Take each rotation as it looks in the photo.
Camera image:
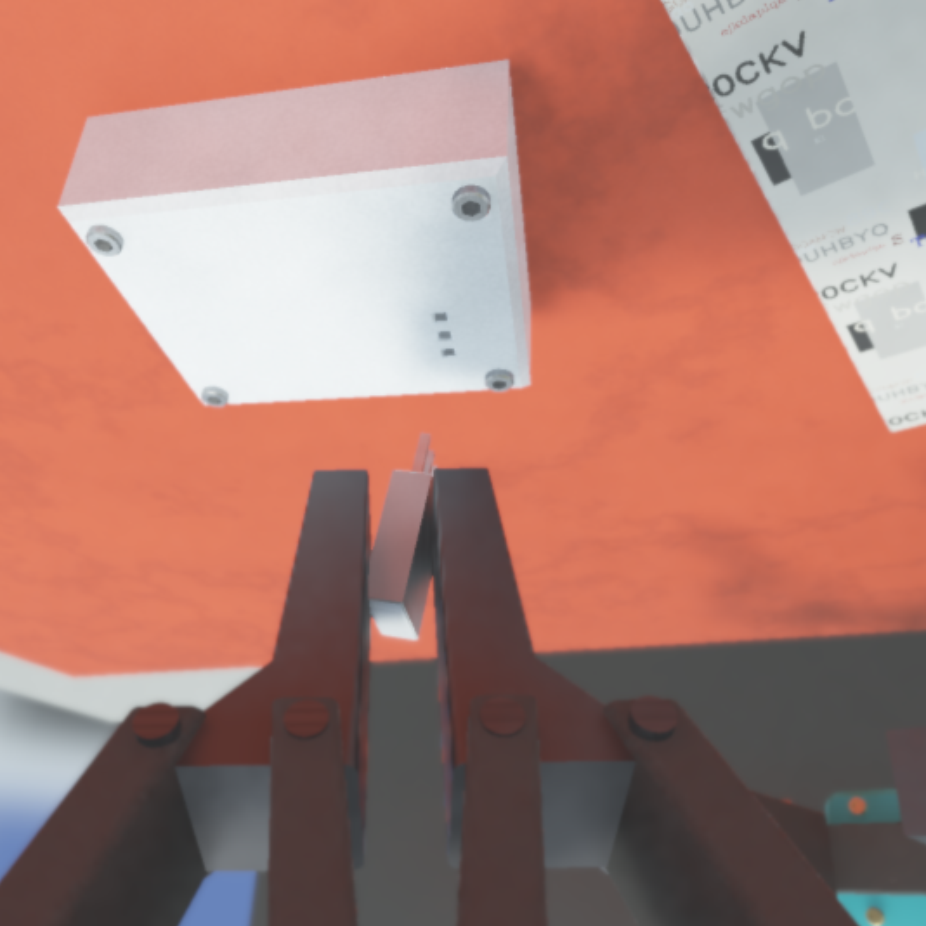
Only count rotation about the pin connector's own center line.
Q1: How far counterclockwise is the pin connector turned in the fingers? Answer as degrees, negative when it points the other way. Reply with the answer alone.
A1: 9
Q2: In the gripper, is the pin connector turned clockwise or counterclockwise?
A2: counterclockwise
